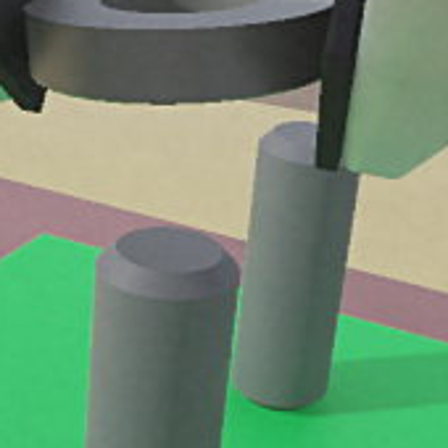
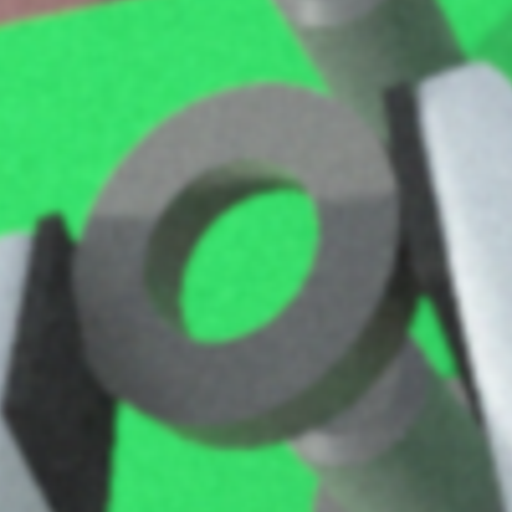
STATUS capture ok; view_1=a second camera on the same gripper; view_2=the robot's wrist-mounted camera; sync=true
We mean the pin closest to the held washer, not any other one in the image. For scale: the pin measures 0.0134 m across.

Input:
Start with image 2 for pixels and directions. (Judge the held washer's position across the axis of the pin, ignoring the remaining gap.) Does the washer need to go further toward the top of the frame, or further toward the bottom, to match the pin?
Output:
Further toward the bottom
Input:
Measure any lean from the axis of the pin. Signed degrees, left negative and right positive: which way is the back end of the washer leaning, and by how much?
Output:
-7.7°
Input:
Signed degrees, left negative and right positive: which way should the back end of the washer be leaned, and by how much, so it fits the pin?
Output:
+7.7°
